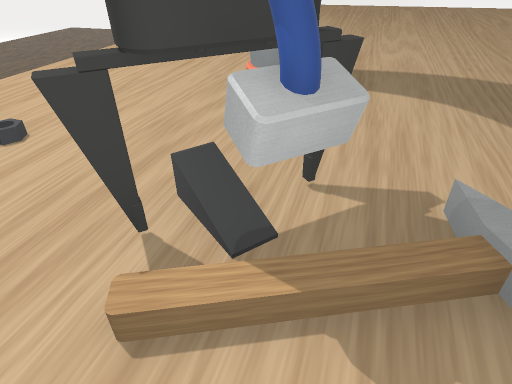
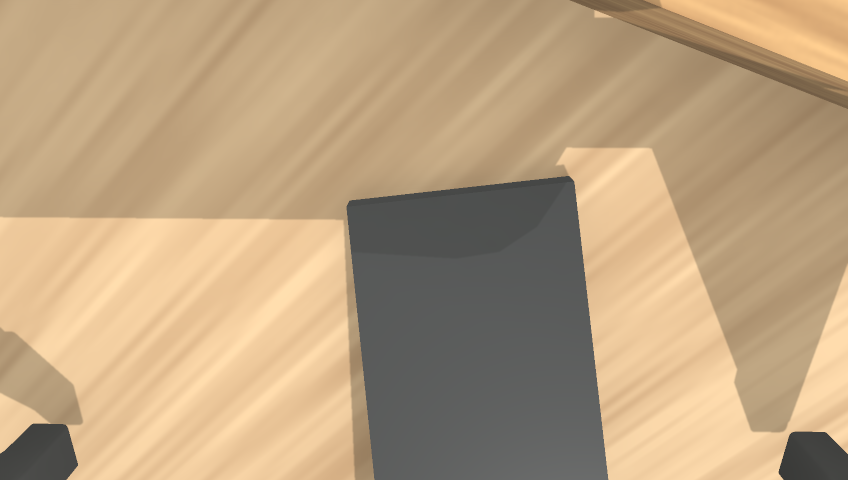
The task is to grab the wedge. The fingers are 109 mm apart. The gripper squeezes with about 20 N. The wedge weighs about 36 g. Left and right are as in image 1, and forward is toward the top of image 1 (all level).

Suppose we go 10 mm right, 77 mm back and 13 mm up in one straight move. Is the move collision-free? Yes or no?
No
